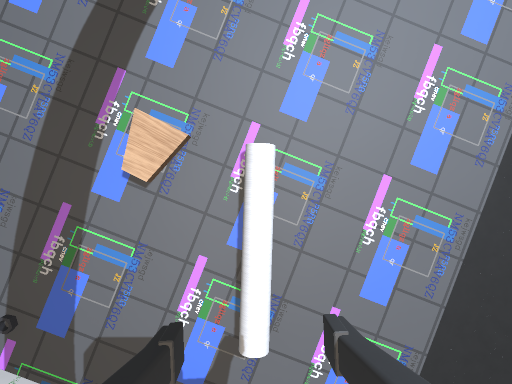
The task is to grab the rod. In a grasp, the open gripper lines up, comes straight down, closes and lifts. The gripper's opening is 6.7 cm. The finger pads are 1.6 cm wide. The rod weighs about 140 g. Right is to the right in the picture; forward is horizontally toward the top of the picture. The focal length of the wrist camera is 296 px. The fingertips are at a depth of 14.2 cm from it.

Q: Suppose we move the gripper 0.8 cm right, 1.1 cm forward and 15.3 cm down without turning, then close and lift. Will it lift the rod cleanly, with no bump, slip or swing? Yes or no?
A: No

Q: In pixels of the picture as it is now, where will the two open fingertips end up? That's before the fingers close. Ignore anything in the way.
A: (225, 253) and (292, 250)

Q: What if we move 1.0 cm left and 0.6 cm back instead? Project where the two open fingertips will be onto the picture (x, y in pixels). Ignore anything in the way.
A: (162, 353) and (303, 345)

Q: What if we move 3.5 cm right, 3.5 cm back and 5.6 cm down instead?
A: (255, 351) and (354, 345)

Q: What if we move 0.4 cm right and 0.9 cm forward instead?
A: (193, 321) and (332, 314)

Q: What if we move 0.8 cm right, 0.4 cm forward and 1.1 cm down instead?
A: (204, 322) and (333, 315)

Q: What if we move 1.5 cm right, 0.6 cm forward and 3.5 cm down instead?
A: (221, 302) and (332, 296)

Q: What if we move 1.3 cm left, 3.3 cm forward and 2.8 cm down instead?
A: (172, 258) and (288, 252)

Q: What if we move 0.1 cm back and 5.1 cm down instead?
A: (201, 304) and (303, 298)
